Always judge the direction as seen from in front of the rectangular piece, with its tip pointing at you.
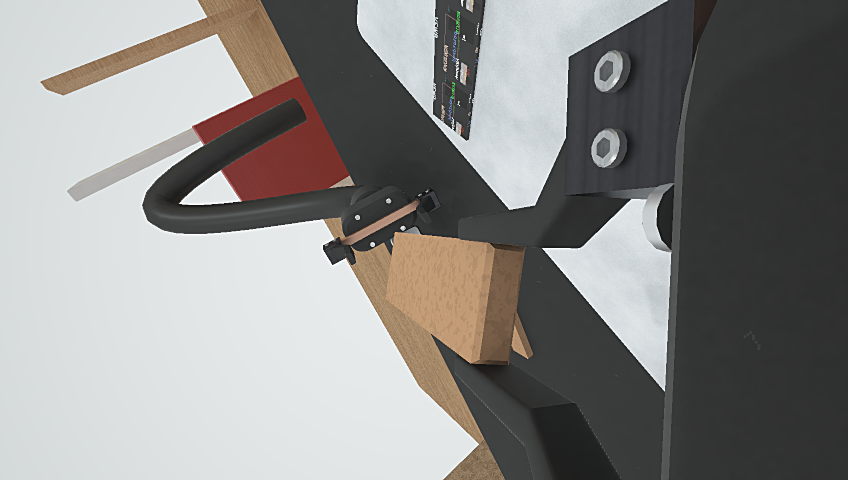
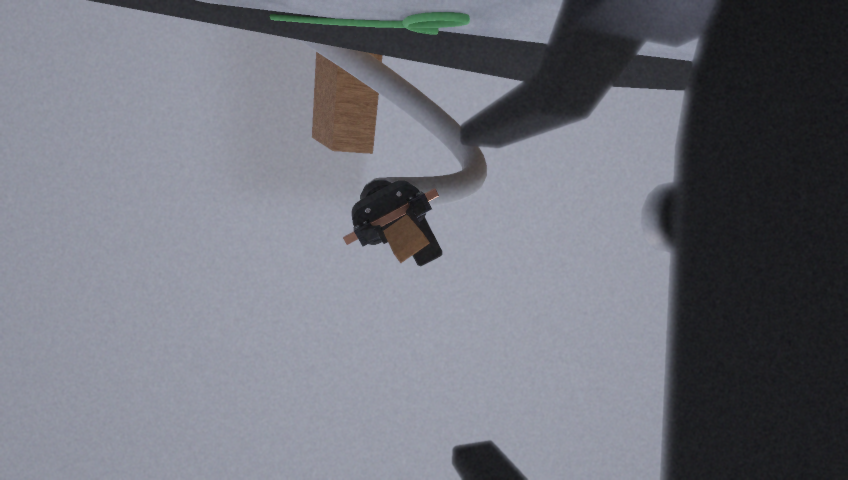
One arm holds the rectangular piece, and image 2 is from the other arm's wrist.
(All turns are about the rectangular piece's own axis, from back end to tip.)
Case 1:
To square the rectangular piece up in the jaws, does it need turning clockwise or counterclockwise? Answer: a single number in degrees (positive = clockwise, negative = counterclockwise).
+7
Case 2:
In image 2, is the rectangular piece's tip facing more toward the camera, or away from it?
toward
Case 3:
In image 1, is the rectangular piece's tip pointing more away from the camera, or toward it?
away
